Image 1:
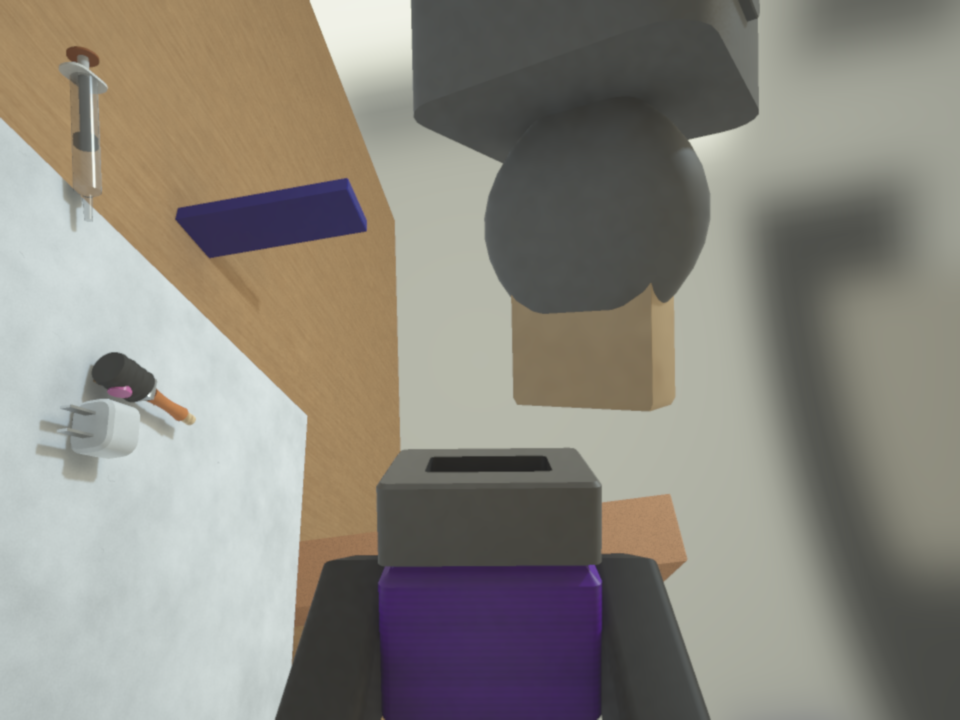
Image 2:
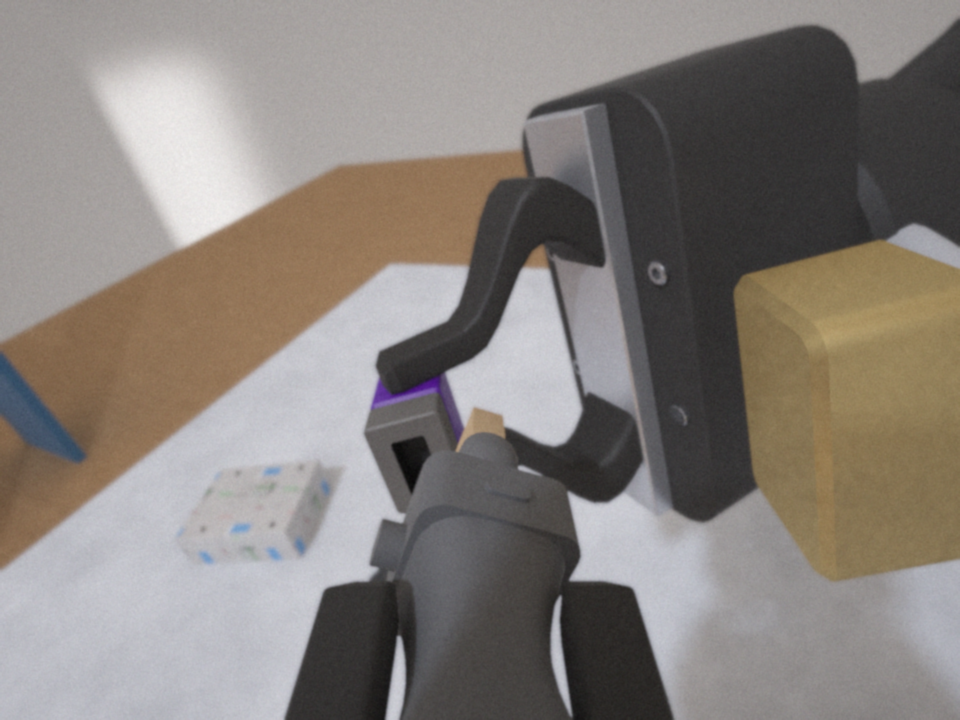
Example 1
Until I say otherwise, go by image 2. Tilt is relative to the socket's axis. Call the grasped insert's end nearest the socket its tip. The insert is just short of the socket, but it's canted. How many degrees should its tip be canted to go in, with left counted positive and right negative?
+2.1°
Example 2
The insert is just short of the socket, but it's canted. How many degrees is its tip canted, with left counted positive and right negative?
-2.1°
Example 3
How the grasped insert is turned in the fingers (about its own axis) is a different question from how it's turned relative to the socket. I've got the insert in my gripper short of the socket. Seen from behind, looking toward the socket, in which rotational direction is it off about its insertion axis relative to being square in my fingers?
Clockwise
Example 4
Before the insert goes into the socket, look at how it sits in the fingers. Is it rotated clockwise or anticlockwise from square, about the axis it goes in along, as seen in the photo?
It's rotated clockwise from square.
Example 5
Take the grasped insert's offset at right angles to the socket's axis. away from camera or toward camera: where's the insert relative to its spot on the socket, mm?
toward camera, 11.9 mm
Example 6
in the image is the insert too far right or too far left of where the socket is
too far right
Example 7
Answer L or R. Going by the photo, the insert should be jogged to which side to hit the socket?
L
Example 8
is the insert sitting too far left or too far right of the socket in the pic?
too far right
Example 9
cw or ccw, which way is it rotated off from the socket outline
cw
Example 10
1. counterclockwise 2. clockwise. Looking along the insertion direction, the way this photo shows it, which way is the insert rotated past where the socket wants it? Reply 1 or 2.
2
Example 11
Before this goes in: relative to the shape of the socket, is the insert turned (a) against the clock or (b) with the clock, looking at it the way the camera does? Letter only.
b
